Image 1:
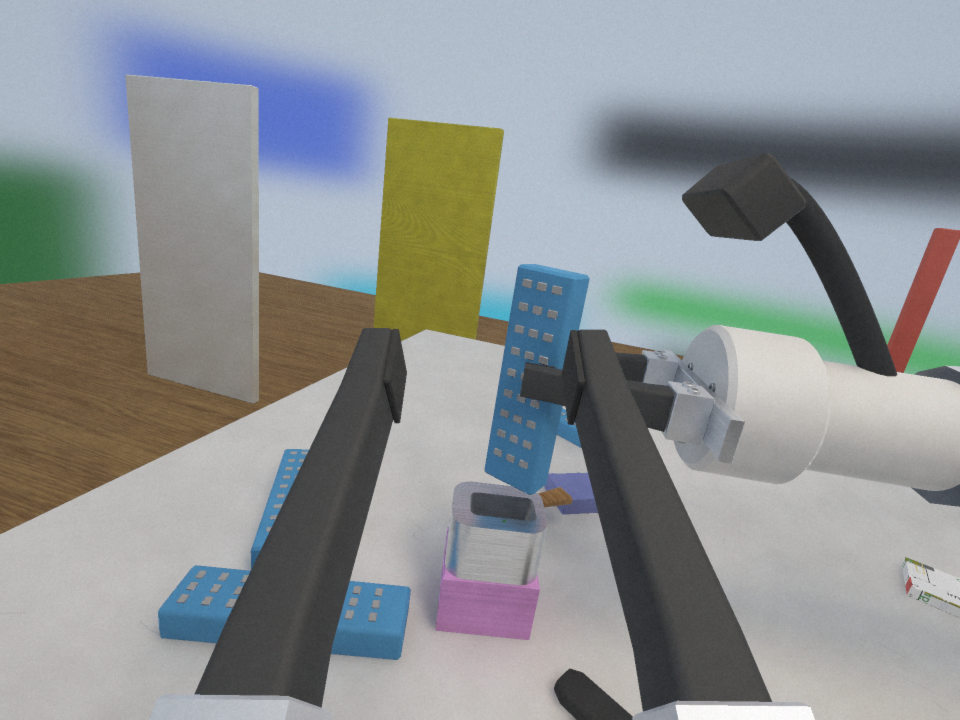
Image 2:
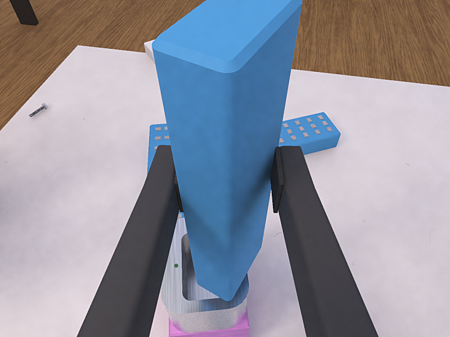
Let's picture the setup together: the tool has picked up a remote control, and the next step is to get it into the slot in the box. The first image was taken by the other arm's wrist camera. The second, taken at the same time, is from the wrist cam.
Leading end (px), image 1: (514, 478)
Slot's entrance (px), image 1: (502, 506)
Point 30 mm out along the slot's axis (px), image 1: (511, 458)
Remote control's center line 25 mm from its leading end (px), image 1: (521, 440)
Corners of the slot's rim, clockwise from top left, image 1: (470, 491), (532, 498), (537, 521), (470, 514)
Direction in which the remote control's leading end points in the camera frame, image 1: [-0.14, 0.94, 0.30]
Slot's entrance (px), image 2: (203, 263)
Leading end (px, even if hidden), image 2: (230, 263)
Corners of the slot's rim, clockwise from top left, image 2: (181, 233), (221, 229), (228, 296), (182, 301)
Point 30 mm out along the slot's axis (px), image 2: (199, 234)
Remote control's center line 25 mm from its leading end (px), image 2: (230, 238)
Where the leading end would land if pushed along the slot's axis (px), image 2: (230, 271)
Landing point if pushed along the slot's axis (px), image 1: (511, 494)

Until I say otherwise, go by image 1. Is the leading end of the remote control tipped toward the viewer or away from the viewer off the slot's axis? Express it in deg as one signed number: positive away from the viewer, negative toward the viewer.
0

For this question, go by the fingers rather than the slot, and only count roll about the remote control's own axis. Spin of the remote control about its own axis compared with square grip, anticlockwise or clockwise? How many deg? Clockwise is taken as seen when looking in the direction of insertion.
29° clockwise

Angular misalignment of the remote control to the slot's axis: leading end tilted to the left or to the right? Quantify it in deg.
1° left

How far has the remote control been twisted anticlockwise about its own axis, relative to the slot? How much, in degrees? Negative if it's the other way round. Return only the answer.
-36

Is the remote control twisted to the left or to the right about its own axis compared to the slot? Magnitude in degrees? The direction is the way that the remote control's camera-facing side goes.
36° left

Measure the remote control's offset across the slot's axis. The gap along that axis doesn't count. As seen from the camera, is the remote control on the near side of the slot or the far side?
far

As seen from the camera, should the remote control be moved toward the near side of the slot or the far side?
near

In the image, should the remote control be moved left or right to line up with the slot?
Left

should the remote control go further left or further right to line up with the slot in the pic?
further left
